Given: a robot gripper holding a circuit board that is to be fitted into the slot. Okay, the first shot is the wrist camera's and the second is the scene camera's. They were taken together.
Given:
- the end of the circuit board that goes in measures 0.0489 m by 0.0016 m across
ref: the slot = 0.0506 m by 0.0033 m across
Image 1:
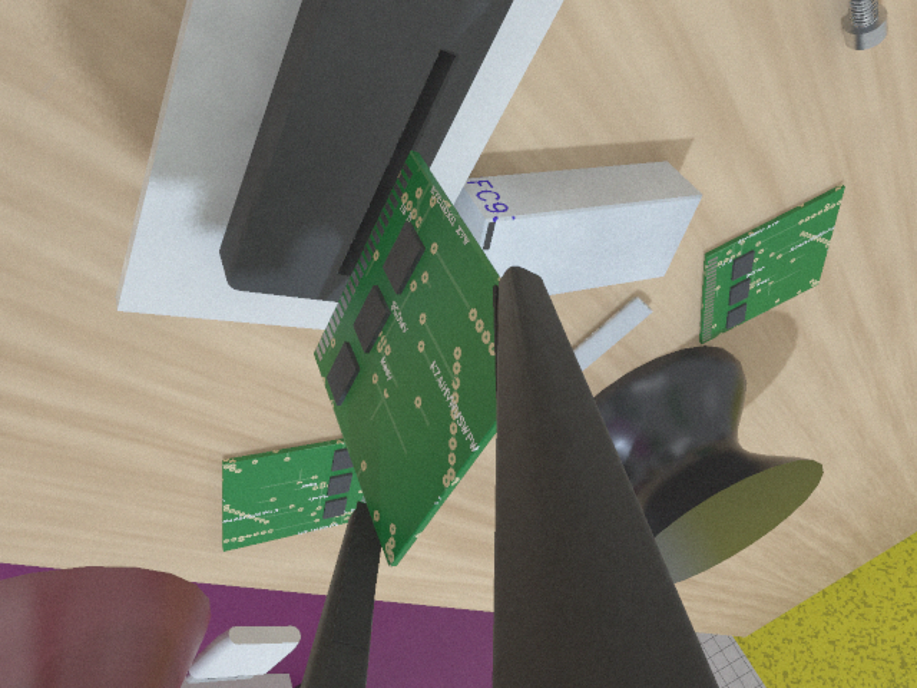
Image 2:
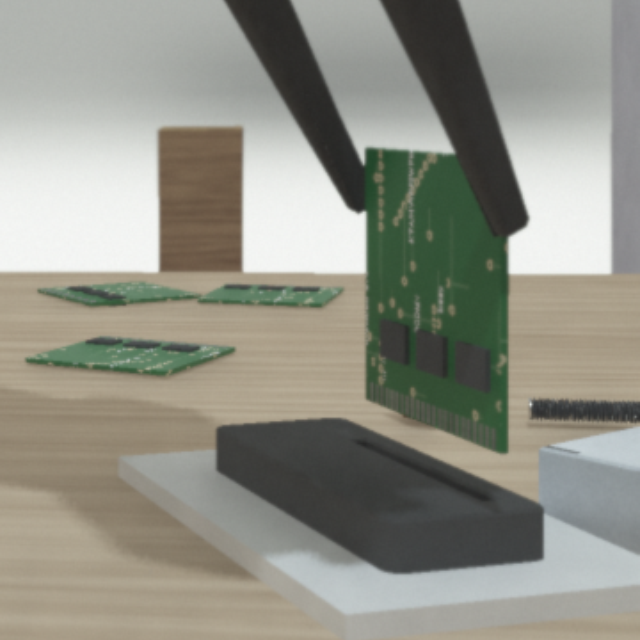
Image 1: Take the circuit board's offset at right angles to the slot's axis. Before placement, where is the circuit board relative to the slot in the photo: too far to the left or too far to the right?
It's too far to the left.

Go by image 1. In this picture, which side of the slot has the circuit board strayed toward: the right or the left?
It has strayed toward the left.

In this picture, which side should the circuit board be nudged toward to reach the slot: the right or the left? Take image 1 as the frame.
It should be nudged toward the right.

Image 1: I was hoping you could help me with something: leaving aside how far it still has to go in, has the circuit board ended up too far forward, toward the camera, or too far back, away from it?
back

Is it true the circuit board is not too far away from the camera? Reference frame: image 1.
No
